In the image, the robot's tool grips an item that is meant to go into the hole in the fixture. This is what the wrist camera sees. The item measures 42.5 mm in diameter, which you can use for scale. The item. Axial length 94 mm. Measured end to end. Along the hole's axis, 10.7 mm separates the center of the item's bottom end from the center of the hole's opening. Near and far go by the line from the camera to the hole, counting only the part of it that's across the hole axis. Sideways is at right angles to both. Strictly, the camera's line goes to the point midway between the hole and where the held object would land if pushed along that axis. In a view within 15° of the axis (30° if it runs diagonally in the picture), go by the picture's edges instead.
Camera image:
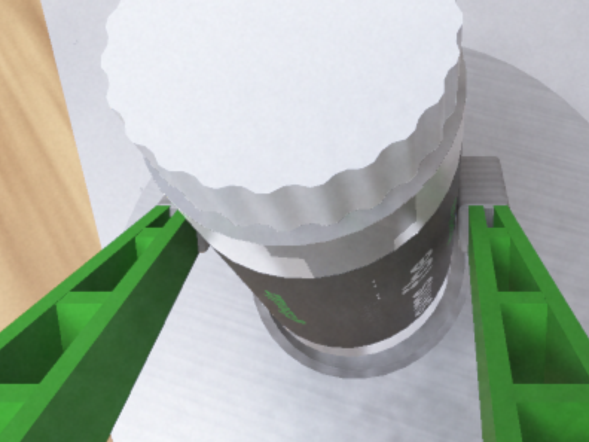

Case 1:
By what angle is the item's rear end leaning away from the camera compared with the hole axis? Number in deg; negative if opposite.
0
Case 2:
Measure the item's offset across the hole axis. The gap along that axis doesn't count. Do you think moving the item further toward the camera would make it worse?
Yes
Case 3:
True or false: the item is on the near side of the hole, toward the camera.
True
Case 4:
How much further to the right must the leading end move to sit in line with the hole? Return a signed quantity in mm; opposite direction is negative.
1
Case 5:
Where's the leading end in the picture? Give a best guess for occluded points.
(357,252)
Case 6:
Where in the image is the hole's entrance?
(362,253)
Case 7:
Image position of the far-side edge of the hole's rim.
(334,161)
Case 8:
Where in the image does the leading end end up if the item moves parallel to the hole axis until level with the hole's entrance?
(361,265)
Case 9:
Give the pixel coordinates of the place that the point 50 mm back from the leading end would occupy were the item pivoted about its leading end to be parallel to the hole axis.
(331,168)
